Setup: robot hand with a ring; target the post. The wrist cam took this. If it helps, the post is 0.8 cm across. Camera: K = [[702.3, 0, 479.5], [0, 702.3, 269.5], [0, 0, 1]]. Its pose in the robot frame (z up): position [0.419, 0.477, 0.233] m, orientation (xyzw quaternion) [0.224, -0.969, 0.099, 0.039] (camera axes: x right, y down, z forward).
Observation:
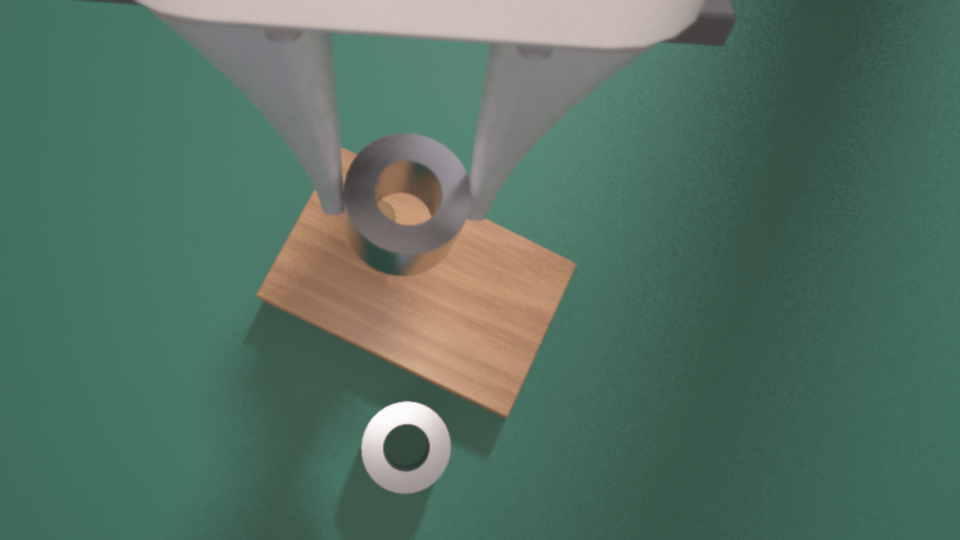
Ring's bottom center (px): (401, 221)
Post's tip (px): (378, 215)
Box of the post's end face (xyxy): [363, 201, 392, 229]
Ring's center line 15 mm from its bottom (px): (407, 199)
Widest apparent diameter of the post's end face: 29 px
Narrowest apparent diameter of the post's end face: 28 px
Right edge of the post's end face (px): (392, 215)
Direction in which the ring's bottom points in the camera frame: [-0.18, 0.24, 0.95]
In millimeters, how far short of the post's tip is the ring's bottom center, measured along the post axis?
Unclear from nearly end-on: about 0 to 16 mm. A side view would help.
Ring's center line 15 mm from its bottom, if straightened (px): (402, 204)
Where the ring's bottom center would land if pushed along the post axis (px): (401, 227)
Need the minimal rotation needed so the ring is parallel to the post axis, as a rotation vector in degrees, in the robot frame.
[-5, 2, 0]
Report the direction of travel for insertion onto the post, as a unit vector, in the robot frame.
[0.00, 0.00, -1.00]
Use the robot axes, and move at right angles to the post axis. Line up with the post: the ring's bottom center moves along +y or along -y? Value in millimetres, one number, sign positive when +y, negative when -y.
-0.1
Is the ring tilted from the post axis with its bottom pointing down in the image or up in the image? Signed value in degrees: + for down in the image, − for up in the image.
4
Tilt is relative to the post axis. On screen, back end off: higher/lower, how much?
Higher, 4°
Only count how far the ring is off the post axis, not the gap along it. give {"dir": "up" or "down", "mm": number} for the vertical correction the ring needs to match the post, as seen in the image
{"dir": "up", "mm": 2.8}
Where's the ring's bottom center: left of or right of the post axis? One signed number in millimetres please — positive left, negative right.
-5.5
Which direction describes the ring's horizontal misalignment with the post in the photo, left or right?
Right
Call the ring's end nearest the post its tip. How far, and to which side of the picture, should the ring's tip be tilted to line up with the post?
3° to the right
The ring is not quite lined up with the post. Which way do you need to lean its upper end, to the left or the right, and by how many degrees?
To the left, 3°
